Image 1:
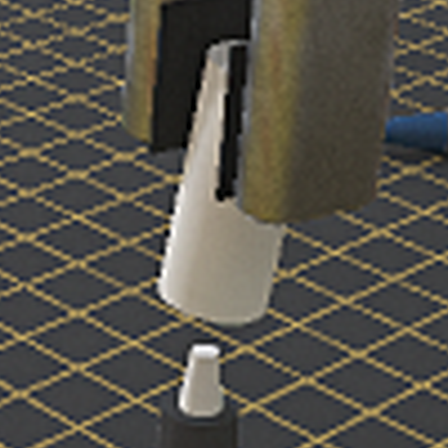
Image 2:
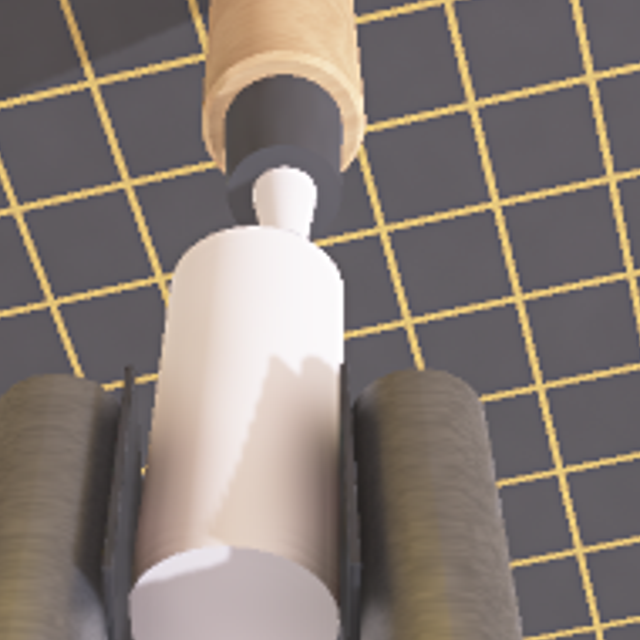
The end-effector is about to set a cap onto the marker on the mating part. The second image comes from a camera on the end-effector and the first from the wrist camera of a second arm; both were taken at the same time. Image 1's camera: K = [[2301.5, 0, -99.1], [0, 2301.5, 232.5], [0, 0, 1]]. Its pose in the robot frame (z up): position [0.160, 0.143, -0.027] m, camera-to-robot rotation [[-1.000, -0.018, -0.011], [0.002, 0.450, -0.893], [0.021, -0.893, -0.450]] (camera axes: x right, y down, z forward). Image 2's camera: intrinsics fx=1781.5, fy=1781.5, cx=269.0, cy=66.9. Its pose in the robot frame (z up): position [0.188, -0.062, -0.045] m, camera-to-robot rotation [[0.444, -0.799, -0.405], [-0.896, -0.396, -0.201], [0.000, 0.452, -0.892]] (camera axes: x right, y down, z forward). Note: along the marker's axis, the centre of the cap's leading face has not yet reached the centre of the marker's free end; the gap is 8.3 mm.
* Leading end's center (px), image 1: (211, 299)
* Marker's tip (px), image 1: (205, 350)
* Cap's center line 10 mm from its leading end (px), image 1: (229, 223)
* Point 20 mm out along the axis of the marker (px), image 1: (219, 200)
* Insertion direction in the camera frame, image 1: [-0.02, 0.89, 0.45]
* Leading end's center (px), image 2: (257, 291)
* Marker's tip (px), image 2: (285, 245)
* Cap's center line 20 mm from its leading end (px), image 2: (242, 494)
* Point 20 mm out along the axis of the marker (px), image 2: (287, 403)
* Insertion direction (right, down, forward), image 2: [0.00, -0.45, 0.89]
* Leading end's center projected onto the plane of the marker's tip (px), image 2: (257, 231)
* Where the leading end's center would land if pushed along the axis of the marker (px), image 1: (206, 360)
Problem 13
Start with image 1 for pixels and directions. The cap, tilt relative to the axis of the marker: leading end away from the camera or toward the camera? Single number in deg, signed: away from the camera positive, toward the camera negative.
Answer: -1.8
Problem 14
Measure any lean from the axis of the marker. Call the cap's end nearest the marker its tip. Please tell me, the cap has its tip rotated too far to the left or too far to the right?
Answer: Too far to the left.
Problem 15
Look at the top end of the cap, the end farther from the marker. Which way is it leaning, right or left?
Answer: Right
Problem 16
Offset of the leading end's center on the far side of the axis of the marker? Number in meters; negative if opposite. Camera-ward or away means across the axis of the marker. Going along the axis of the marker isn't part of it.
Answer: -0.0025
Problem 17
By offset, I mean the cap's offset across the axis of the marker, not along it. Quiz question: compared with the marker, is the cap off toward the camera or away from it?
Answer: Toward it
